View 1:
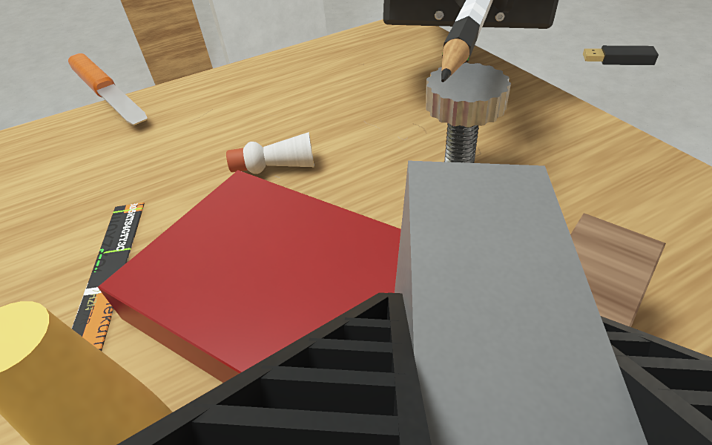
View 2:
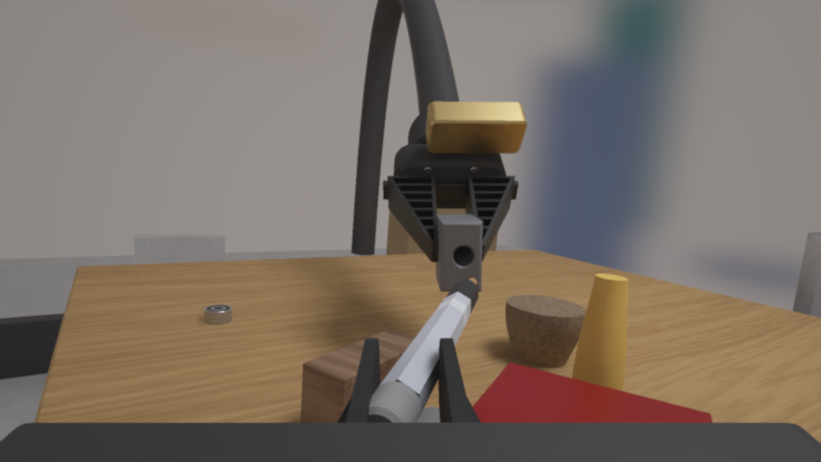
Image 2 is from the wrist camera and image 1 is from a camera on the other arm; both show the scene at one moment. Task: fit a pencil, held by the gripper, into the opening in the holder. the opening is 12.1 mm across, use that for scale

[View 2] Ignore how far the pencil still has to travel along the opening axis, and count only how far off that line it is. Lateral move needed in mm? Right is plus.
3 mm

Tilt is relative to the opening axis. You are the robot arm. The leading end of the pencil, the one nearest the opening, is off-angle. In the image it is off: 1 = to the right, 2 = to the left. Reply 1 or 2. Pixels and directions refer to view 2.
1

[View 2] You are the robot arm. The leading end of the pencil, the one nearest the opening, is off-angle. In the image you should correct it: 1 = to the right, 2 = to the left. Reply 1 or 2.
2

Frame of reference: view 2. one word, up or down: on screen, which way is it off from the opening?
up

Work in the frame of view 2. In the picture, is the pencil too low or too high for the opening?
It's too high in the picture.

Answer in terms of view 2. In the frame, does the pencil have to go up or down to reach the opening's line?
It has to go down in the frame.
